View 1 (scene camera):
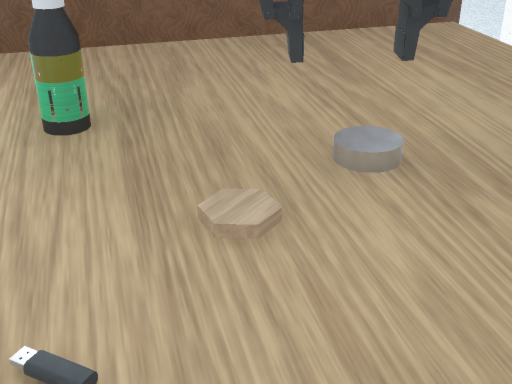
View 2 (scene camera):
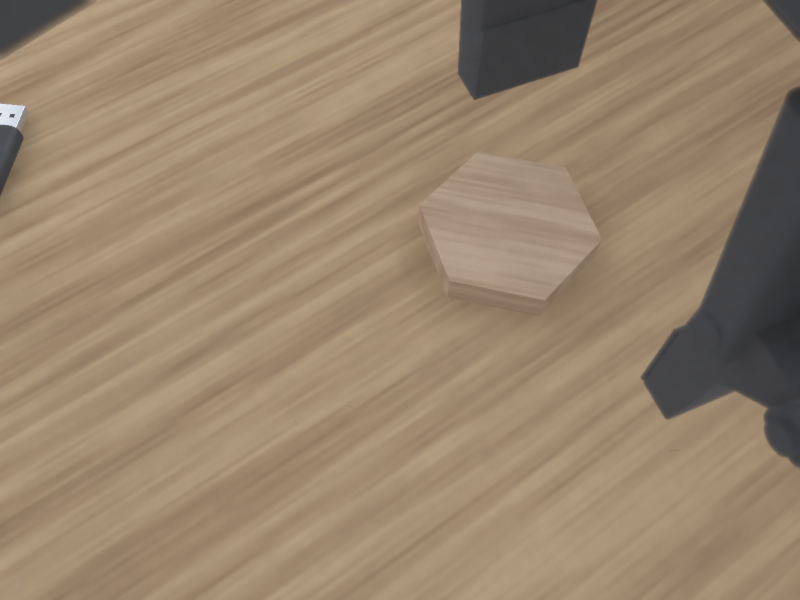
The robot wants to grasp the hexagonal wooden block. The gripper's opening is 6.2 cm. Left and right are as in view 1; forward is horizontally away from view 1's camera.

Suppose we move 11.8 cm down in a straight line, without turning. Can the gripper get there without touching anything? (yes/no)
yes
